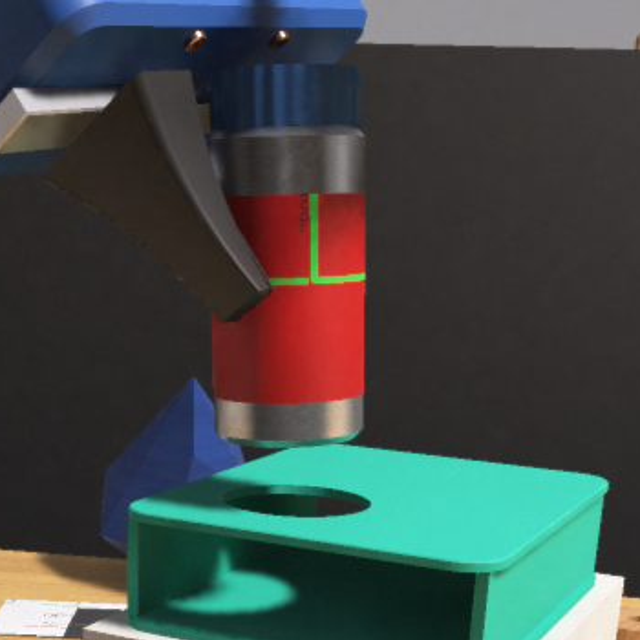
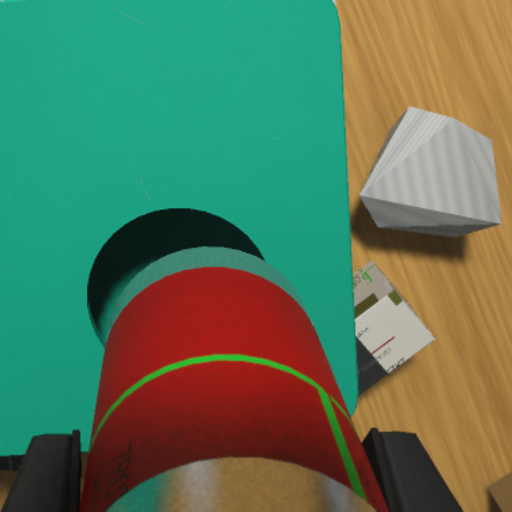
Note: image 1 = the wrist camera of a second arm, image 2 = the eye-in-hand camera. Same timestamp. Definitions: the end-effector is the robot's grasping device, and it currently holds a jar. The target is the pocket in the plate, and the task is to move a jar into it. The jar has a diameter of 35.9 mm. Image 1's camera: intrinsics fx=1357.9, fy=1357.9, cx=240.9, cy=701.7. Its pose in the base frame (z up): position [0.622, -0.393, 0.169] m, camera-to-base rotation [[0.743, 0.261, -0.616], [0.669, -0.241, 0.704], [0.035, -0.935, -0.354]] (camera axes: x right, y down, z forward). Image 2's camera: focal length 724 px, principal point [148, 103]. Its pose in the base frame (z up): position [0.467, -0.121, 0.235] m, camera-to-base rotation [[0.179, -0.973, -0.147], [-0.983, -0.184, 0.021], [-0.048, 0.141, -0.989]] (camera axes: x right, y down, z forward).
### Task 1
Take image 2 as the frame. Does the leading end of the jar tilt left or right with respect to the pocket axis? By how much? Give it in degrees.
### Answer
left, 1.2 degrees

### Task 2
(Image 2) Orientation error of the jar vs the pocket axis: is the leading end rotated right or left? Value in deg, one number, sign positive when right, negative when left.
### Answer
-1.2

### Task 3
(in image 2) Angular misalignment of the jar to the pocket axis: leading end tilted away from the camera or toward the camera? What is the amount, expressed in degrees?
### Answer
toward, 3.2 degrees

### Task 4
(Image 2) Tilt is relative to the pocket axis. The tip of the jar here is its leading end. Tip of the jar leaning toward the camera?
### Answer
Yes

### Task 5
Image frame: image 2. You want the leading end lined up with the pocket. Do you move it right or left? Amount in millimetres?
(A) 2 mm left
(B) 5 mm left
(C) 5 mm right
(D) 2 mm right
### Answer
B

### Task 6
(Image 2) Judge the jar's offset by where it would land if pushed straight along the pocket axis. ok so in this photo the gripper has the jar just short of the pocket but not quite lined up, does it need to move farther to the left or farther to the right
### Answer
farther to the left

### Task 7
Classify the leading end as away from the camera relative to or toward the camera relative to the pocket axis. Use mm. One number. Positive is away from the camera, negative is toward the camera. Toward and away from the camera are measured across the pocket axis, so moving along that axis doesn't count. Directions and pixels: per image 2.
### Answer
0
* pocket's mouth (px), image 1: [296, 500]
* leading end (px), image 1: [288, 436]
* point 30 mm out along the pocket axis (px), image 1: [302, 378]
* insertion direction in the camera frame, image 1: [-0.04, 0.93, 0.35]
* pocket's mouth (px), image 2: [179, 298]
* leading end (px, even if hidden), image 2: [208, 337]
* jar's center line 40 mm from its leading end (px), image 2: [227, 502]
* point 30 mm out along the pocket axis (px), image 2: [178, 375]
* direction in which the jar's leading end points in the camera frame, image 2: [0.02, -0.19, 0.98]
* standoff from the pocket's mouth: 17 mm
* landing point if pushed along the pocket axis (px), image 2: [205, 299]
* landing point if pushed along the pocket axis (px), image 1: [285, 503]
